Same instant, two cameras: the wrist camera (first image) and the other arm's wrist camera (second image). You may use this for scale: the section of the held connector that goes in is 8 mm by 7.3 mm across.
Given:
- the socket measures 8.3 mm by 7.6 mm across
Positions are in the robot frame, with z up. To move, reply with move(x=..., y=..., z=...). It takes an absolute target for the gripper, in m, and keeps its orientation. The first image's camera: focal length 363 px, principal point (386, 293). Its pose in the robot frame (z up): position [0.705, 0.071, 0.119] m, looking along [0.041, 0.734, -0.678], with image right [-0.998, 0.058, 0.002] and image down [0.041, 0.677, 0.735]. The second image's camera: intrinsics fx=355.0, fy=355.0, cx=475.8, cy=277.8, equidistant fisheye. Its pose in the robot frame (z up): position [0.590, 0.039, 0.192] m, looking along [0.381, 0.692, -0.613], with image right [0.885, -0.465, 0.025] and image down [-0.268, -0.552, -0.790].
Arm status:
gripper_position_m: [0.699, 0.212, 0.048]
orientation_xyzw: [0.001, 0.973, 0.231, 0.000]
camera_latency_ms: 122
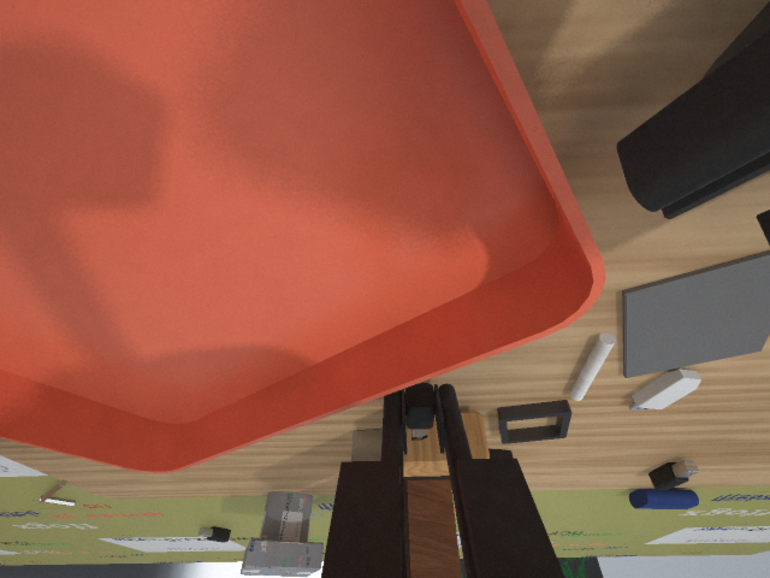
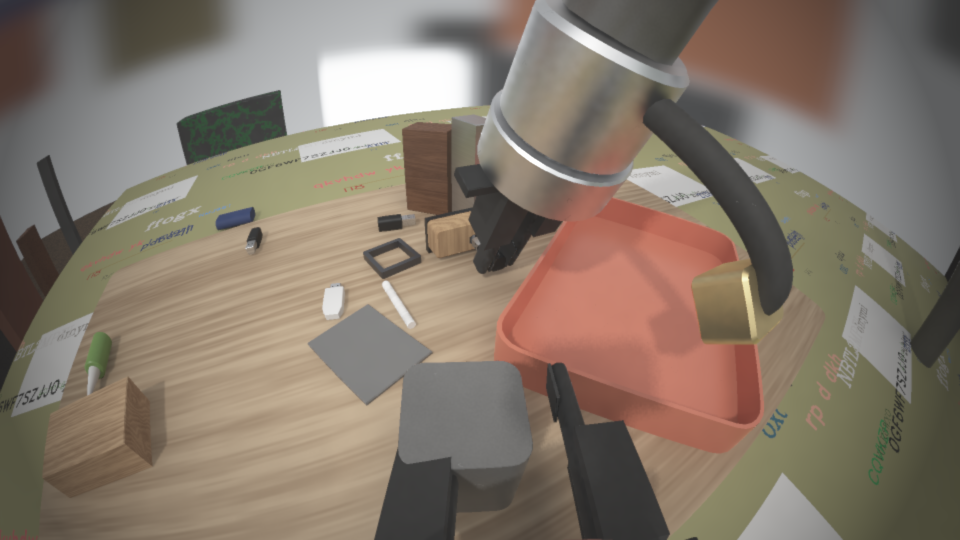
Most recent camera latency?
122 ms

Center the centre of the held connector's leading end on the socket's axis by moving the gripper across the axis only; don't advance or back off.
move(x=0.699, y=0.212, z=0.048)
